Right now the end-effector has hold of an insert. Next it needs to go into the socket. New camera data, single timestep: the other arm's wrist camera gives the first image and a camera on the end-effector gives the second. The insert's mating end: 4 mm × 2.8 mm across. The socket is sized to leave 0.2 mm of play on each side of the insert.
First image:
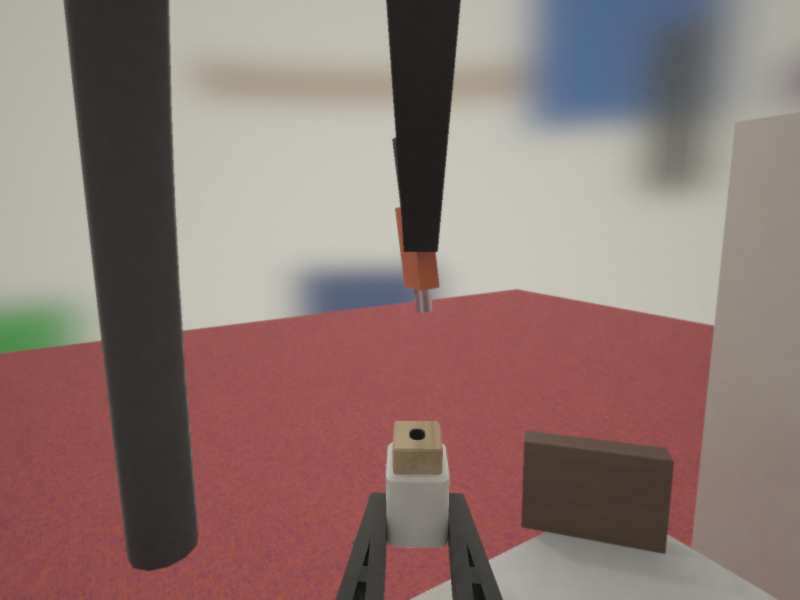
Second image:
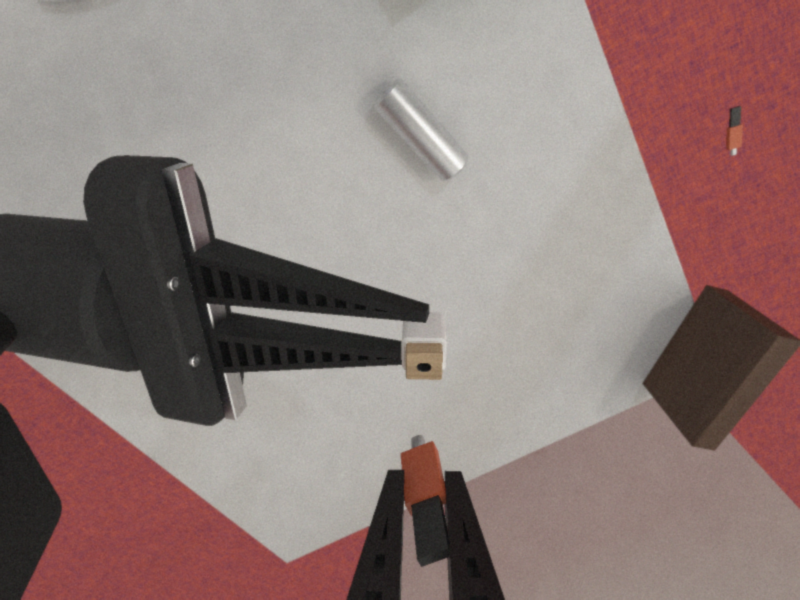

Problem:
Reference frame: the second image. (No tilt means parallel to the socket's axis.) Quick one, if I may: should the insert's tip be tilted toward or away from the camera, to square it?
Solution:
Toward
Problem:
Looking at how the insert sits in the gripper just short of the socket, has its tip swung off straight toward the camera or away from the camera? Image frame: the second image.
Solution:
Its tip has swung 7° away from the camera.
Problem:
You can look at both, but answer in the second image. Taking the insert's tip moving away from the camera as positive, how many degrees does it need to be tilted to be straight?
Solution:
-7°
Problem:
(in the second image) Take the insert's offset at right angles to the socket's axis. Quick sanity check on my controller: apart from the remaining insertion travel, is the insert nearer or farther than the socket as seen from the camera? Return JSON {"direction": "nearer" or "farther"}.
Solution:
{"direction": "farther"}
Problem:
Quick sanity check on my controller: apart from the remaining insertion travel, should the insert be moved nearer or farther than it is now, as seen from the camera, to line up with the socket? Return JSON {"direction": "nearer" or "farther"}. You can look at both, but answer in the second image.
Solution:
{"direction": "nearer"}
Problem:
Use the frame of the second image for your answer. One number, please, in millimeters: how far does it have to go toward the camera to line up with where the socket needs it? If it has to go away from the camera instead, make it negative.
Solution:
+1.3 mm
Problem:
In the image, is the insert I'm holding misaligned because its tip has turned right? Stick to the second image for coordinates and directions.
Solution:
No
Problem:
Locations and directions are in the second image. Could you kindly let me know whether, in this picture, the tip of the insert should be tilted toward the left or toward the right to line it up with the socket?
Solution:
The tip should be tilted toward the right.
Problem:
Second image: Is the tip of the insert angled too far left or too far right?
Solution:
Too far left
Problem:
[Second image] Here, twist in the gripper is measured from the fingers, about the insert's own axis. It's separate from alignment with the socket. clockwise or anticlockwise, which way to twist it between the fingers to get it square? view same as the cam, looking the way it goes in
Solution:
clockwise
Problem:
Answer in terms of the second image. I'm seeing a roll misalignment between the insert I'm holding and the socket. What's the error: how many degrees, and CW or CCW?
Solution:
22° CCW
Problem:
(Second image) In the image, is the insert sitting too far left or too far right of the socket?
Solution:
Left
